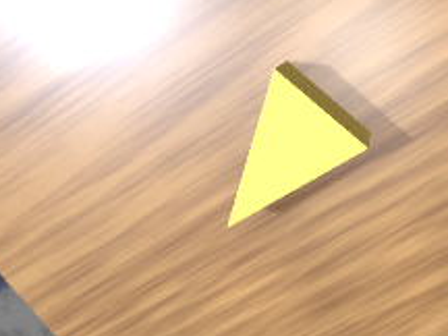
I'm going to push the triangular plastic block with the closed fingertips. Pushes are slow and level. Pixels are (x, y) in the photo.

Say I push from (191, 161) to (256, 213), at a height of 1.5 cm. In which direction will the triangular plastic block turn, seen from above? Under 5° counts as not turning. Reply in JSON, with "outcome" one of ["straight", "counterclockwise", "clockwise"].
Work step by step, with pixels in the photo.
In the photo, it goes mostly right.
The center of mass is at (294, 142).
The push's line passes below the center of mass.
Pushing right, below the center of mass, turns it counterclockwise.
Answer: {"outcome": "counterclockwise"}
